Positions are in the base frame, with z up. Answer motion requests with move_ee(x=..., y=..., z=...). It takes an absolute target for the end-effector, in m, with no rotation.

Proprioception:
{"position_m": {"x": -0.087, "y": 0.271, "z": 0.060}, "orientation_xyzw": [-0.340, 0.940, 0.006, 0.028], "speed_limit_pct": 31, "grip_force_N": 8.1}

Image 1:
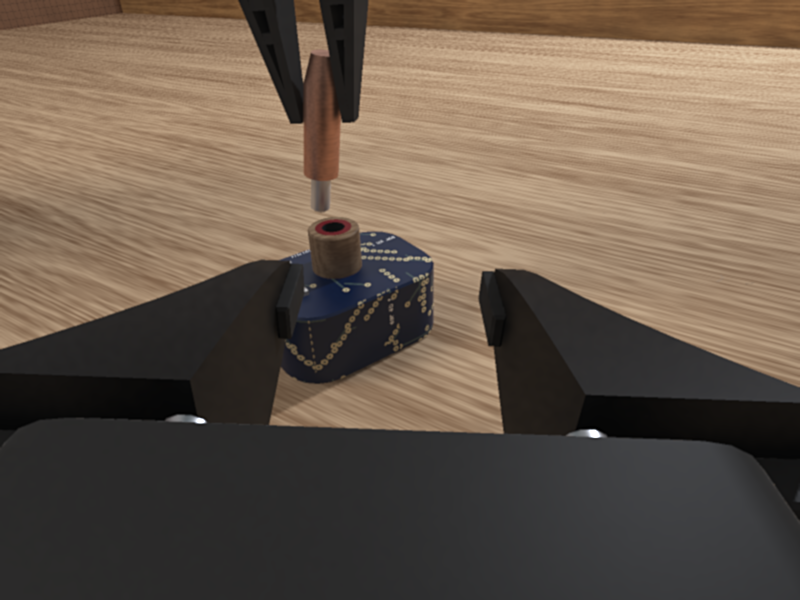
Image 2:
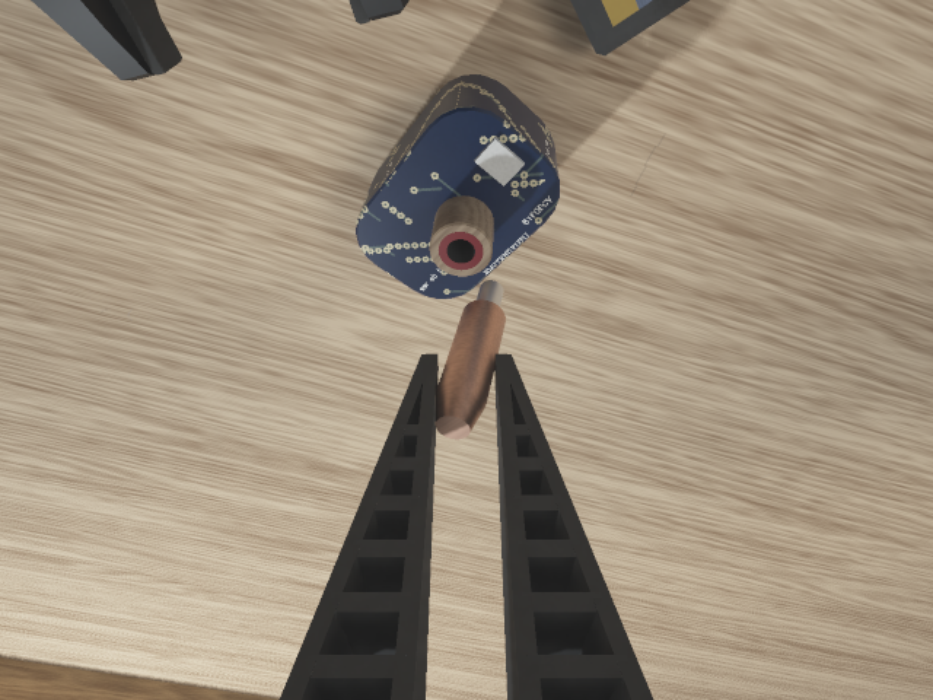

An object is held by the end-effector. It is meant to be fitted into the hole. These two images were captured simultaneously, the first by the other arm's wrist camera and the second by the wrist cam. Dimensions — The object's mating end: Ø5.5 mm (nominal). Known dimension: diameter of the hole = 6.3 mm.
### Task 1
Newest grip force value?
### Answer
8.1 N

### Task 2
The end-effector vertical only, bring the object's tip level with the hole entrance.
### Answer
move_ee(x=-0.087, y=0.271, z=0.060)
